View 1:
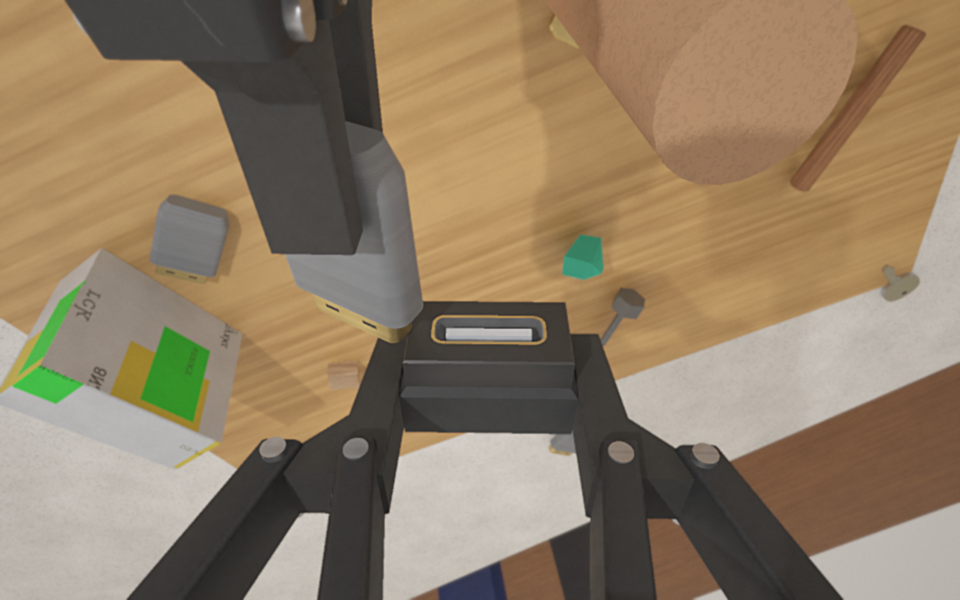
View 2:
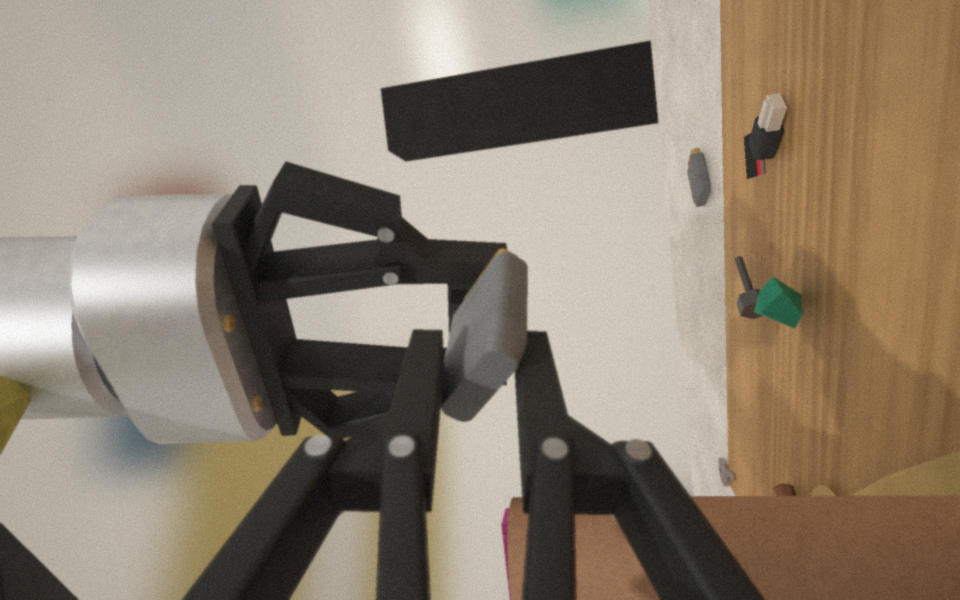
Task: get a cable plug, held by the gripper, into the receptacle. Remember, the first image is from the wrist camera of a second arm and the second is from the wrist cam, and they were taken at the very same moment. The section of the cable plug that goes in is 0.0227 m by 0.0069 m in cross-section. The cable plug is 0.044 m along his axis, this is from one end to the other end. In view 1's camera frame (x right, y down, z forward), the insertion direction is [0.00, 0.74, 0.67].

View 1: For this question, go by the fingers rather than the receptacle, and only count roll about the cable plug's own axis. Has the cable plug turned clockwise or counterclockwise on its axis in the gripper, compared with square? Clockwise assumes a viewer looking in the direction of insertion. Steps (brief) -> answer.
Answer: Across its tip, its midline runs from x=353, y=326 to x=373, y=306
Square in the fingers, that would run from x=361, y=328 to x=366, y=305
So it's rolled about 29° clockwise
Final answer: Clockwise

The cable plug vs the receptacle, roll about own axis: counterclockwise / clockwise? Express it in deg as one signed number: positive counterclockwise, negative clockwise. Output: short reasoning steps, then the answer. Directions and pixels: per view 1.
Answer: Across its tip, its midline runs from x=353, y=326 to x=373, y=306
Matched to the receptacle, that would run from x=361, y=328 to x=366, y=305
So it's rolled about 29° clockwise
Final answer: -29

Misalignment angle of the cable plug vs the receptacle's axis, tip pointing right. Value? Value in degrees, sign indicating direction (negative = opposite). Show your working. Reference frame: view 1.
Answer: Tip at x=363, y=316
10 mm back along its center line: x=355, y=282
If it were straight, that would be at x=356, y=280
The difference has a component of 1.3 px left
At about 5.0 px/mm, that's 1.3 / 5.0 = 0.3 mm
Its back end leans asin(0.3 / 10) = 2° that way, so its tip points right
Final answer: 2

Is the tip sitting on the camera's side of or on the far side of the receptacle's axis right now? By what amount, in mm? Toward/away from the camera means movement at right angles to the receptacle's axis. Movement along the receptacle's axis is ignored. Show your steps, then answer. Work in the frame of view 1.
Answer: View 1: tip at x=363, y=316, receptacle at x=488, y=329
View 2: tip at x=490, y=280, receptacle at x=479, y=347
Let g be the gap along the axis, d the offset away from view 1's camera, and s the offset to the right in view 1
s ≈ -26.3 mm
In view 1 it looks 2.6 mm out along the axis: 0.71 g + 0.7 d + 0.12 s = 2.6
In view 2 it looks 2.1 mm across the axis (right is positive): 0.98 d + 0.19 s = 2.1
Solving: g = 1.0 mm, d = 7.2 mm
Final answer: 7.2 mm to the far side

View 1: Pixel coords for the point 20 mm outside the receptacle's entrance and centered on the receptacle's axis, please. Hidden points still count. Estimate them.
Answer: x=489, y=254

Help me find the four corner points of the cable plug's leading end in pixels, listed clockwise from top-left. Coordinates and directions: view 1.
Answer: x=313, y=308, x=334, y=289, x=415, y=324, x=396, y=346

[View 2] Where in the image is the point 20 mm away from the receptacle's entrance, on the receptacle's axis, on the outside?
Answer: x=477, y=394

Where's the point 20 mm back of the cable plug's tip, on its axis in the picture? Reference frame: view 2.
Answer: x=485, y=323

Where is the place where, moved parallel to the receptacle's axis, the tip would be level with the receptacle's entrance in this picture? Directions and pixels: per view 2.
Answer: x=490, y=278

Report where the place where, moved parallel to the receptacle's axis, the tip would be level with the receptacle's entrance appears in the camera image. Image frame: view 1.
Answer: x=364, y=319

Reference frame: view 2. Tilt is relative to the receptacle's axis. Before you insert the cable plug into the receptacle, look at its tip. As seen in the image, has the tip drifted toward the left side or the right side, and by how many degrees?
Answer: The right side, 3 degrees
